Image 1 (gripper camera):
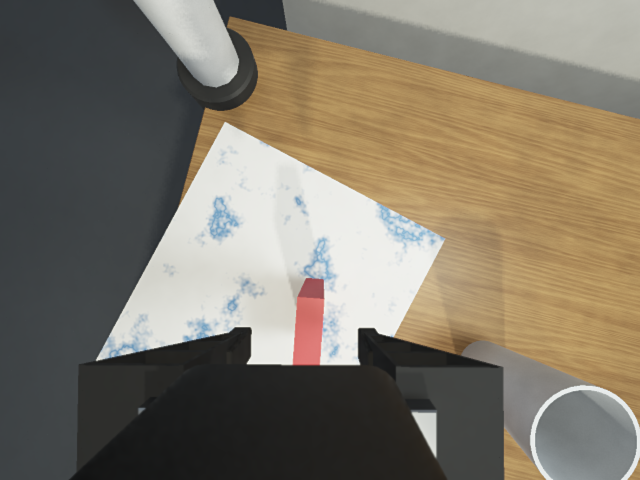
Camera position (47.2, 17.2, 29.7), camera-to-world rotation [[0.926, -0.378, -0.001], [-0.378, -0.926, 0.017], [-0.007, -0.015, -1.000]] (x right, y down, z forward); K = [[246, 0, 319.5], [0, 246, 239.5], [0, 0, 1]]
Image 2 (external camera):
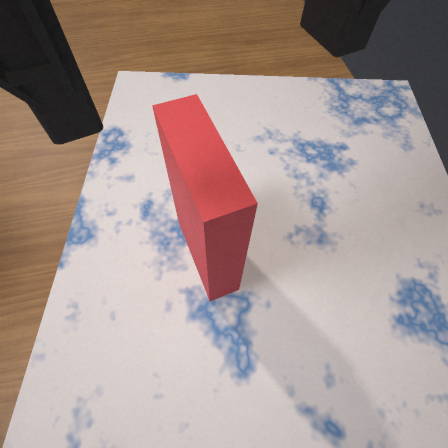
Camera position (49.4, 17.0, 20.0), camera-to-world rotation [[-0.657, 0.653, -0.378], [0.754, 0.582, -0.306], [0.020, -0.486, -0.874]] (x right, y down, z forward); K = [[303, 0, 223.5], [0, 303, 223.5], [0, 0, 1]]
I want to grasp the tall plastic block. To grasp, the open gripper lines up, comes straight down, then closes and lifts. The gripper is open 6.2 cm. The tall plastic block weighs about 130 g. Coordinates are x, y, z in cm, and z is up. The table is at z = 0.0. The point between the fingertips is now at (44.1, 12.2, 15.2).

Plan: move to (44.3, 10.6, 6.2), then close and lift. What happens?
It's held firmly, and lifts cleanly.
